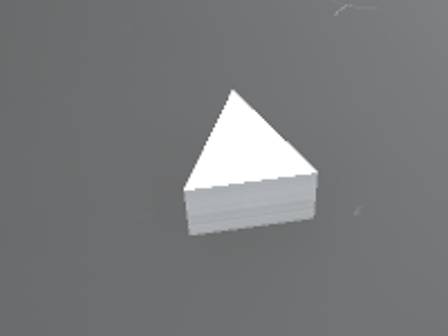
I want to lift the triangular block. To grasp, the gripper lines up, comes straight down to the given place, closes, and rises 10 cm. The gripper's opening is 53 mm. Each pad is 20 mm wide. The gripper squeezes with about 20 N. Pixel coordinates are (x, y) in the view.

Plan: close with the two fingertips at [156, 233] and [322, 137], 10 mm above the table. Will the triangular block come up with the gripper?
Yes.
